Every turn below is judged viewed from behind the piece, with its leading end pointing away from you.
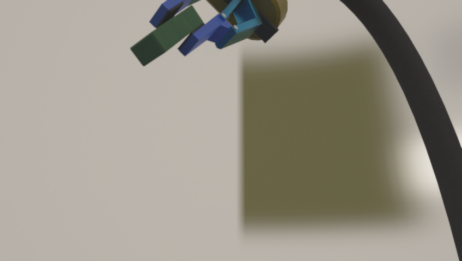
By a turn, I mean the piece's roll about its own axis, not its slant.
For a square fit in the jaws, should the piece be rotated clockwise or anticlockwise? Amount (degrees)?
Clockwise, 13°
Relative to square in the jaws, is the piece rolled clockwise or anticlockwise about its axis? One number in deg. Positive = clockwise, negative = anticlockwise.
-13
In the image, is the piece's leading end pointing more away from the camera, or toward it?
Toward
